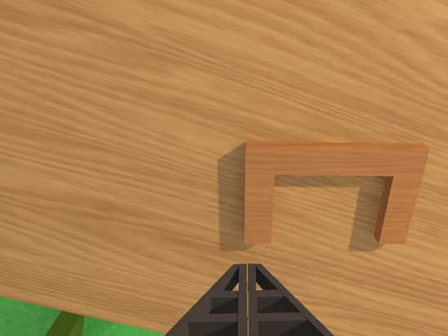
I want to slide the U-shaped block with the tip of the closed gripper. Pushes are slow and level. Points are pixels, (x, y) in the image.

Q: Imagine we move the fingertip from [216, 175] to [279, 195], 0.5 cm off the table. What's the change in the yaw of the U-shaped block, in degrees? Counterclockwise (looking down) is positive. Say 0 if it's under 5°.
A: 9
